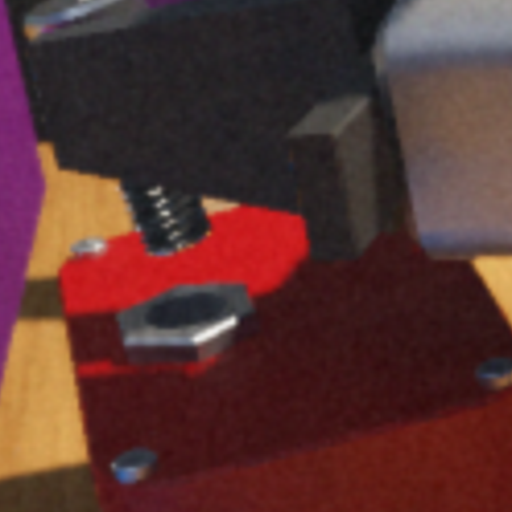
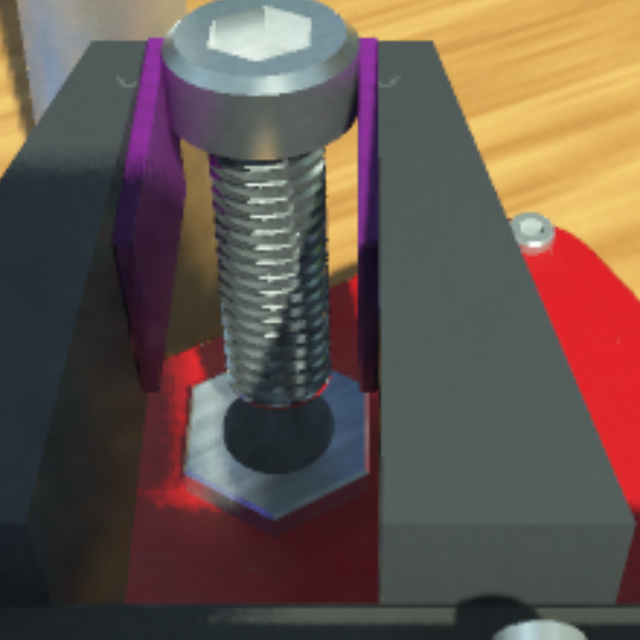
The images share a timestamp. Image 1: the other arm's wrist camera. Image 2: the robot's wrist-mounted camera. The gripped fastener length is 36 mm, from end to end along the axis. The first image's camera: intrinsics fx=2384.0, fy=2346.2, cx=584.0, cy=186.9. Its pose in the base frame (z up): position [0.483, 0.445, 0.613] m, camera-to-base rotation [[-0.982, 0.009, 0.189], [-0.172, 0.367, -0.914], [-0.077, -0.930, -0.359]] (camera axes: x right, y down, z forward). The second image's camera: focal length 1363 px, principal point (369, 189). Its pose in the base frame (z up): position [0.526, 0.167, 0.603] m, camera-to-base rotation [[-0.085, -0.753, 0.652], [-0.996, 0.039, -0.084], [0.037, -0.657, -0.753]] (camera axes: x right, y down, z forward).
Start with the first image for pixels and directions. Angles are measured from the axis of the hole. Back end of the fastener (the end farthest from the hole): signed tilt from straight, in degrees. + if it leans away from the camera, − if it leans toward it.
4.7°
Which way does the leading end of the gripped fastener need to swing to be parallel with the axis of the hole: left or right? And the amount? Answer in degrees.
8.7 degrees left
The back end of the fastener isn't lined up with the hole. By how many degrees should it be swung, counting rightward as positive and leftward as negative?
+8.7°
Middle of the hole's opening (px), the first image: (185, 310)
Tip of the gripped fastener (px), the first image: (180, 241)
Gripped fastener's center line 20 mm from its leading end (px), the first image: (124, 108)
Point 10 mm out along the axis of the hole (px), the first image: (169, 244)
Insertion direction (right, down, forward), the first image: [0.15, 0.92, 0.37]
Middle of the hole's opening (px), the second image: (278, 426)
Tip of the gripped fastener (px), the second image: (279, 374)
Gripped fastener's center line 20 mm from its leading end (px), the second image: (269, 200)
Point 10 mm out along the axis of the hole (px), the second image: (273, 364)
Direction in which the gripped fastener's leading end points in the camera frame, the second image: [0.00, 0.82, 0.58]
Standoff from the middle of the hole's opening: 10.2 mm
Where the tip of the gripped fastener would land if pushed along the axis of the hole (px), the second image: (284, 437)
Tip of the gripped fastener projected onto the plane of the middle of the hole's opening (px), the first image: (196, 308)
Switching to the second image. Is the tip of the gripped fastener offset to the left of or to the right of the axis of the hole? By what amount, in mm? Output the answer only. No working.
0.5 mm right
